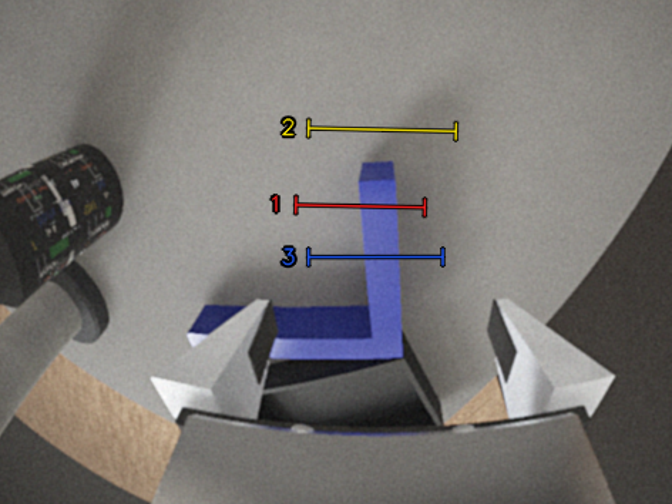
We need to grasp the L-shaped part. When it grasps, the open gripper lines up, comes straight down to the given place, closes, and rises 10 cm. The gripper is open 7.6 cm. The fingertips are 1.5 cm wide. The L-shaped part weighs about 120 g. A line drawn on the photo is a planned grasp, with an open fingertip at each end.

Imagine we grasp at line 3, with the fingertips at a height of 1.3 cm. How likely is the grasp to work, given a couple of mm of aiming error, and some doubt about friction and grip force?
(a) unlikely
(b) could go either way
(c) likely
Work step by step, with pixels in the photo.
Open fingertips: (308, 257) and (442, 256)
Way in: clear.
The fingers overlap it by 1.9 cm from their tips.
Width at the pads: 1.7 cm
Once gripped, the pads press on it head-on.
Weight: about 120 g
Center of mass: (325, 304), 4.6 cm horizontally from the middle of where it's gripped
The pads can hold that.
Answer: c
